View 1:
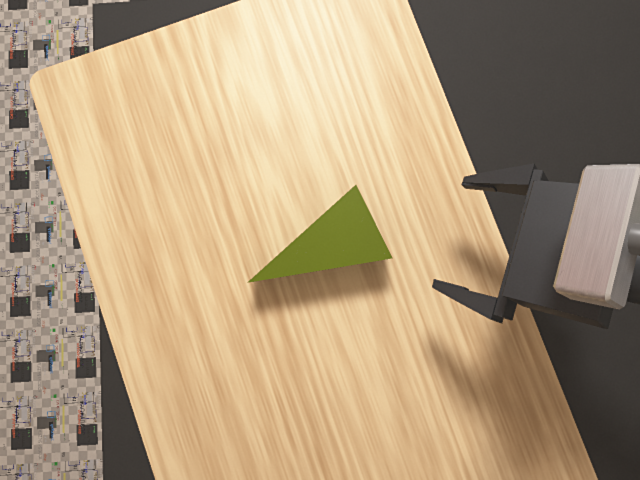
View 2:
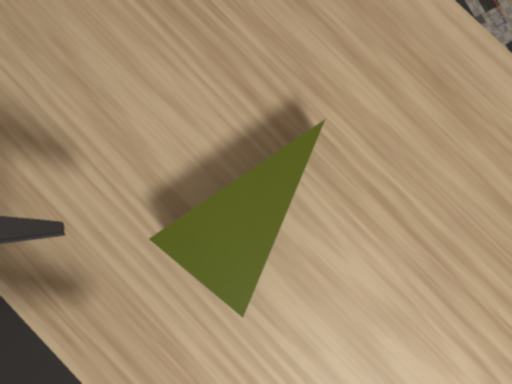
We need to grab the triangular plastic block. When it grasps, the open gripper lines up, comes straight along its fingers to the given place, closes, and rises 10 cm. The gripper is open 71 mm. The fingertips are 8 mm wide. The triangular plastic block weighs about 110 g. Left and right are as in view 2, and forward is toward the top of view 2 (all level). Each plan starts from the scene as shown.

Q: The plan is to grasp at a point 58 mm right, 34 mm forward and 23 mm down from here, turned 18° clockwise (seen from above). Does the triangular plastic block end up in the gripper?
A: No.

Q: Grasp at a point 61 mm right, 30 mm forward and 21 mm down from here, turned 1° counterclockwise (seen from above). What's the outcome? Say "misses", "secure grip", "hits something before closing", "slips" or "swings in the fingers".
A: slips

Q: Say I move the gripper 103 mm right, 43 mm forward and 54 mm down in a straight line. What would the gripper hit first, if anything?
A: The triangular plastic block

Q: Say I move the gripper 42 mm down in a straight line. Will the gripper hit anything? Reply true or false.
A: false
